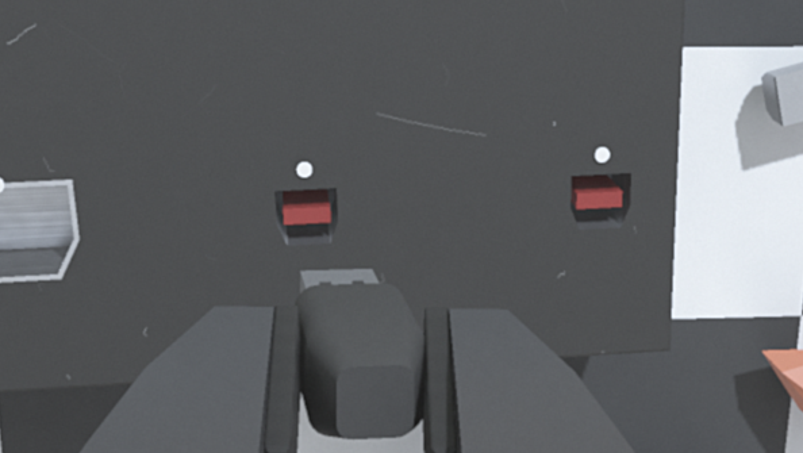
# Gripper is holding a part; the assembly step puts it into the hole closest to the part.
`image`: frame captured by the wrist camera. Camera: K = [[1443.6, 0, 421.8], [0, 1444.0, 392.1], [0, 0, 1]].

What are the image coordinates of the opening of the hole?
(307, 217)
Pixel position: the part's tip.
(336, 300)
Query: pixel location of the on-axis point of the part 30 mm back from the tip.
(372, 395)
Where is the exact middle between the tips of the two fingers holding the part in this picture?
(361, 345)
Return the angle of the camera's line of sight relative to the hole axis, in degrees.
16°
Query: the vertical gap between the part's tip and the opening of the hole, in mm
39 mm
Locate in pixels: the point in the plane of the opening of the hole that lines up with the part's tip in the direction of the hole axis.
(323, 208)
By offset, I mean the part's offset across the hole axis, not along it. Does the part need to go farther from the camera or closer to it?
Farther from the camera, by 1 mm.
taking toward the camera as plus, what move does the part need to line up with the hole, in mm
-1 mm
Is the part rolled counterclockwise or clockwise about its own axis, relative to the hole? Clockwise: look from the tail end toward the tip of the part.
Clockwise
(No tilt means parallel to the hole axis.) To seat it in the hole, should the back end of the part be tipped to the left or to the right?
left
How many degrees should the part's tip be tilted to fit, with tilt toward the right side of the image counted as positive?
4°
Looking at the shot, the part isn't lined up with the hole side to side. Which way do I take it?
Left
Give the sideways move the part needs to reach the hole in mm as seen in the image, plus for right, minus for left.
-2 mm
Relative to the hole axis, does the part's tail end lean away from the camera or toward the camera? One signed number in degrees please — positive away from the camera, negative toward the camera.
-1
